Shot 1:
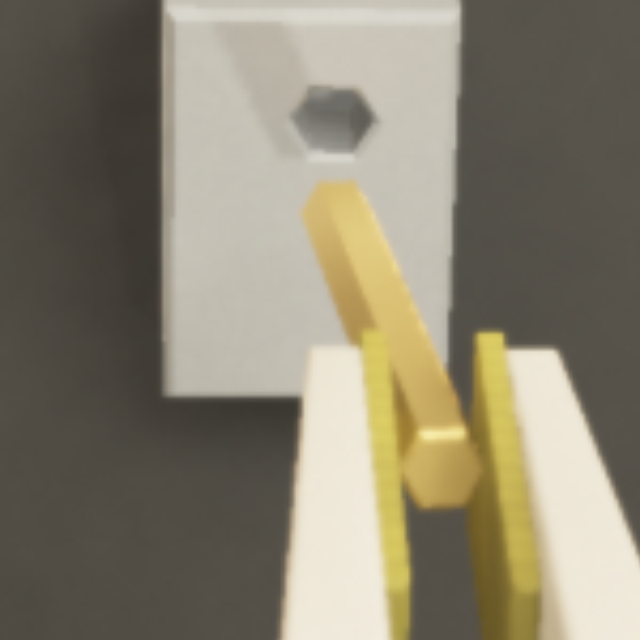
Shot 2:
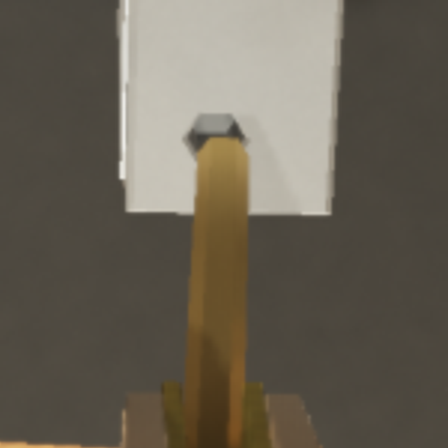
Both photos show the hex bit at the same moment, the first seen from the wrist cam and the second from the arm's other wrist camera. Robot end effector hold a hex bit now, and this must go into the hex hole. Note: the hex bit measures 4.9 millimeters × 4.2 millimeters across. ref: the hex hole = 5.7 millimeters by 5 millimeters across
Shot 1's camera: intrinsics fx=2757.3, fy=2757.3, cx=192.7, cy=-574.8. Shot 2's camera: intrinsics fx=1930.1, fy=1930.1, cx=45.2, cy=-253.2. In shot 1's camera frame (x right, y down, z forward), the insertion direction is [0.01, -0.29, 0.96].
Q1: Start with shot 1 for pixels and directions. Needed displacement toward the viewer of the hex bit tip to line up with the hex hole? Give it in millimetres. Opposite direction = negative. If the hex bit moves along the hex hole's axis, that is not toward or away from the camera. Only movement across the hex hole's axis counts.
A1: 2.3
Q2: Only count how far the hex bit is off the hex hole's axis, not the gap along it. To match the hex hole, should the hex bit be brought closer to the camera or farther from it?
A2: Closer
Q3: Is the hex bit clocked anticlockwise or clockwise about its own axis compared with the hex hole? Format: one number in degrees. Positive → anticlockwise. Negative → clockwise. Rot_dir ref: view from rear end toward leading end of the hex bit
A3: 0
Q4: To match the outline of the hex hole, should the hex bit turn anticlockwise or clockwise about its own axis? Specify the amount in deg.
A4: 0°
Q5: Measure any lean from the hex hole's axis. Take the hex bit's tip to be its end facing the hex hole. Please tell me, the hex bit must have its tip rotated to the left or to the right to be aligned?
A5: To the right.
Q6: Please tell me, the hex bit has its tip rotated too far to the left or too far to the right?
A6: Too far to the left.
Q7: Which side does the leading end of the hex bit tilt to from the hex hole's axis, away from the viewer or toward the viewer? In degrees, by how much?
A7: away, 13°
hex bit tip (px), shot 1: (335, 210)
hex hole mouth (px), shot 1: (333, 124)
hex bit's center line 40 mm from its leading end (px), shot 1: (441, 467)
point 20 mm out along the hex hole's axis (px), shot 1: (345, 295)
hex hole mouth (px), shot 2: (216, 139)
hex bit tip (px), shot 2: (223, 153)
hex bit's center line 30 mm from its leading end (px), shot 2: (213, 409)
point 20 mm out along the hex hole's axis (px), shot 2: (233, 249)
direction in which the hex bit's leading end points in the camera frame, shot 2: [0.11, -0.50, 0.86]
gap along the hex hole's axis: 7.0 mm
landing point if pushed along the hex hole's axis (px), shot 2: (217, 117)
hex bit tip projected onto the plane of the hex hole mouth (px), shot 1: (331, 153)
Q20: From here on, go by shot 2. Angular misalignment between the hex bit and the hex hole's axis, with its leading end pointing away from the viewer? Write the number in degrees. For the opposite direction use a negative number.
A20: -13
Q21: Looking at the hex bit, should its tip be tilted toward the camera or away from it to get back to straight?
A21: away
